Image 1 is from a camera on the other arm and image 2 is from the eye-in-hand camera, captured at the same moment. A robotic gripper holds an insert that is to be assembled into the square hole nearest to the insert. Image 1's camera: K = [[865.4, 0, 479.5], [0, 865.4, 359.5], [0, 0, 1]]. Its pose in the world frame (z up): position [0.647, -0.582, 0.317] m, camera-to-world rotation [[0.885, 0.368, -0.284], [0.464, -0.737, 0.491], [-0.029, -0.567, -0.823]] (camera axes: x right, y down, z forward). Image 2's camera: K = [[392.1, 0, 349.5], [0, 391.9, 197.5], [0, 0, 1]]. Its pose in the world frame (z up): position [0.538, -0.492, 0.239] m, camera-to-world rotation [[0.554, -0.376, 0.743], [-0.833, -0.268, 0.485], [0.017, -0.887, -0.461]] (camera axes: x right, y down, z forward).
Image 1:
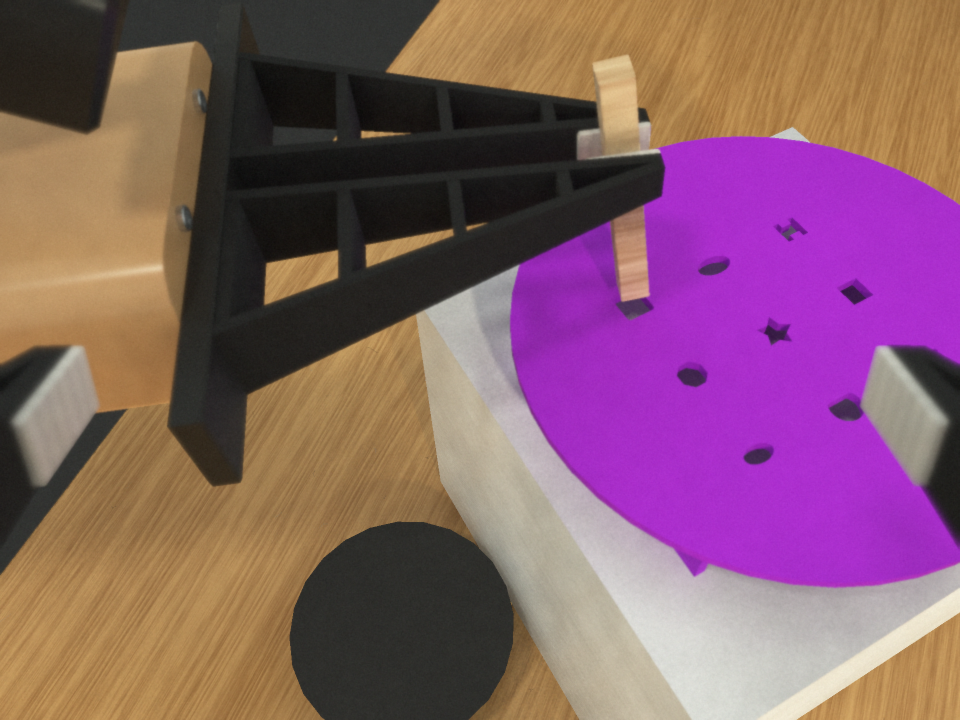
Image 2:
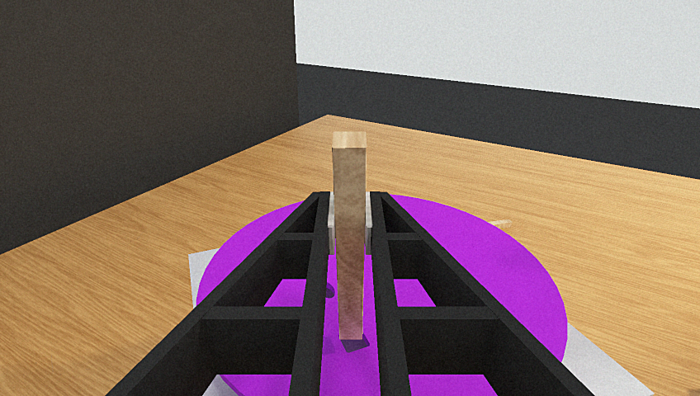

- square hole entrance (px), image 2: [354, 339]
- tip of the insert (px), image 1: [632, 288]
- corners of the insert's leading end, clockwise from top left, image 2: [339, 319], [361, 319], [362, 339], [339, 339]
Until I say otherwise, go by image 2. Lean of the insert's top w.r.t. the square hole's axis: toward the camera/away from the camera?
toward
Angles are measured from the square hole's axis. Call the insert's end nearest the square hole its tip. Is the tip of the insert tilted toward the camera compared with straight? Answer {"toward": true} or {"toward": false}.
{"toward": false}
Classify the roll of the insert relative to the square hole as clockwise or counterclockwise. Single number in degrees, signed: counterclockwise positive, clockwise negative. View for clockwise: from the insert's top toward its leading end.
-22.7
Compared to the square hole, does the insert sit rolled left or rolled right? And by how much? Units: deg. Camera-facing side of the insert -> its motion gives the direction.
22.7° left
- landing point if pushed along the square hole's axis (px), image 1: [630, 300]
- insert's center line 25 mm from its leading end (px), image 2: [350, 274]
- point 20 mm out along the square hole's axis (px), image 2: [355, 290]
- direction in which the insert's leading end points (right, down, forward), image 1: [0.20, 0.56, 0.80]
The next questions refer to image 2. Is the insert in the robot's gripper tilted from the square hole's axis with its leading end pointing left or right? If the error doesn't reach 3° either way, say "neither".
neither
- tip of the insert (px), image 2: [350, 329]
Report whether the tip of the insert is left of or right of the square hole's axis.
left
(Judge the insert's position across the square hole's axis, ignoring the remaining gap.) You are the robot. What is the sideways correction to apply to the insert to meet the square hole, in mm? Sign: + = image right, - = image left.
+1 mm
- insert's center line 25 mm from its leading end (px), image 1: [626, 219]
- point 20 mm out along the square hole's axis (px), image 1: [643, 251]
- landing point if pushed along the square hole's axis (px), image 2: [350, 341]
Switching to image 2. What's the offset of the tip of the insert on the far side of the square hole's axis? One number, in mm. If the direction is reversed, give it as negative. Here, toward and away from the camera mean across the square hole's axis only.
-1
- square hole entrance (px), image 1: [633, 303]
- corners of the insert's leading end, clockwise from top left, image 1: [616, 280], [643, 274], [649, 296], [621, 301]
